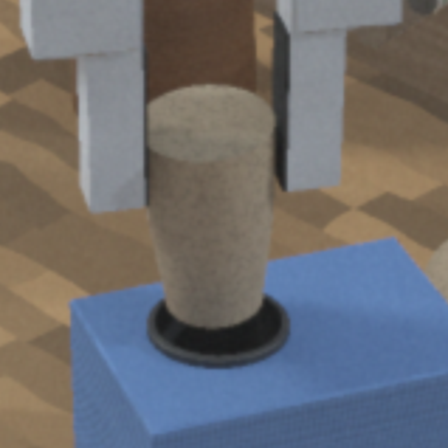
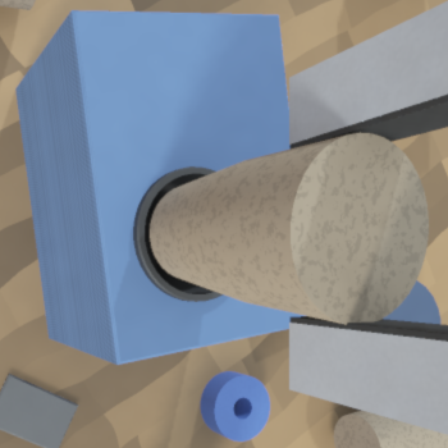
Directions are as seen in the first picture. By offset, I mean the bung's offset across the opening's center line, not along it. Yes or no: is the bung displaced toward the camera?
No
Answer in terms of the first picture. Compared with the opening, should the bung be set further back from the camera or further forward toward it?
Further forward
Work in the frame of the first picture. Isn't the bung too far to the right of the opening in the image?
No
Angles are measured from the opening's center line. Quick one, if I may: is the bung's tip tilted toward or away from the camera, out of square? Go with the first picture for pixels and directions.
Away
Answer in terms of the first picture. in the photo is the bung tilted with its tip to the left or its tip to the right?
right
